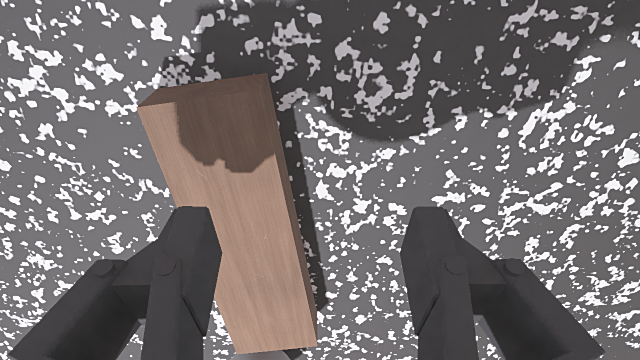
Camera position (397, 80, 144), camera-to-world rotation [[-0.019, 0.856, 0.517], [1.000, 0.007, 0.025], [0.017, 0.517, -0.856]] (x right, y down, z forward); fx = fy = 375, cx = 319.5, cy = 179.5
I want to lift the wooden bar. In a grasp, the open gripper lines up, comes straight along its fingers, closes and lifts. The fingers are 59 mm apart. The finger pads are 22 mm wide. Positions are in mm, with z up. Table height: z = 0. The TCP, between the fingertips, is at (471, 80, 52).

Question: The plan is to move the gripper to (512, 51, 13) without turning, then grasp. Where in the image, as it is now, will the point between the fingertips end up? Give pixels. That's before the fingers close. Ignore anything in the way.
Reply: (247, 246)

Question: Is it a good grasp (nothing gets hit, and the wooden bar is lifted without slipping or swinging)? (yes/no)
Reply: yes
